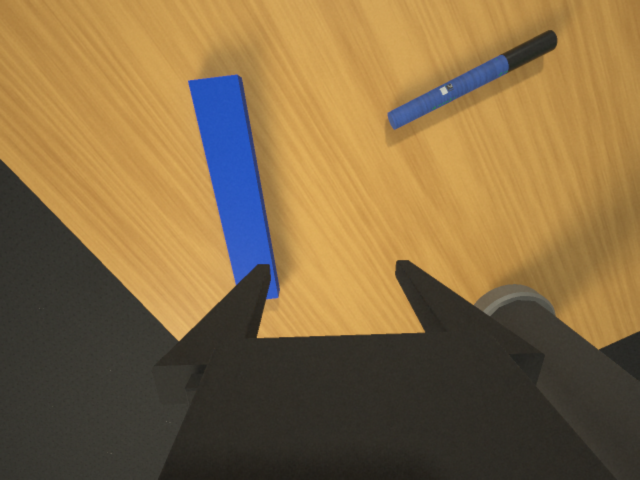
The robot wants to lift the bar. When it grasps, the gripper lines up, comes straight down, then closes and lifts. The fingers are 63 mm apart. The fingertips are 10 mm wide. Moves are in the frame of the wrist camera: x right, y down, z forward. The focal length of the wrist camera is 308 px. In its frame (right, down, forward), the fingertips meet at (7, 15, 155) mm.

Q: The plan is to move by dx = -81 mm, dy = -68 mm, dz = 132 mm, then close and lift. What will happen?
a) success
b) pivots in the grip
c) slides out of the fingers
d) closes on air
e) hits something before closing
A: a

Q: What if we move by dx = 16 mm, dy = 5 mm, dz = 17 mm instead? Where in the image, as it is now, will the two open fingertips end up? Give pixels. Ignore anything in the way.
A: (303, 277) and (416, 274)

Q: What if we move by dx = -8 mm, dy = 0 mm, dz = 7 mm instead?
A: (257, 270) and (377, 266)

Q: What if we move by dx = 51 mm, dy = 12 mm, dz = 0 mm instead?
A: (373, 295) and (497, 291)

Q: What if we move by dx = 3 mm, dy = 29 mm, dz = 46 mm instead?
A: (286, 309) and (382, 306)

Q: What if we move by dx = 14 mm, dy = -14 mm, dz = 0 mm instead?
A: (297, 244) and (422, 241)

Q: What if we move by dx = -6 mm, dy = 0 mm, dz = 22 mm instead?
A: (265, 267) and (375, 264)

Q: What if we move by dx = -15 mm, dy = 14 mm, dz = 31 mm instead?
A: (254, 288) and (358, 285)

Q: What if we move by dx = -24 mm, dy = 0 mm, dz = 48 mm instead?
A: (245, 264) and (340, 261)
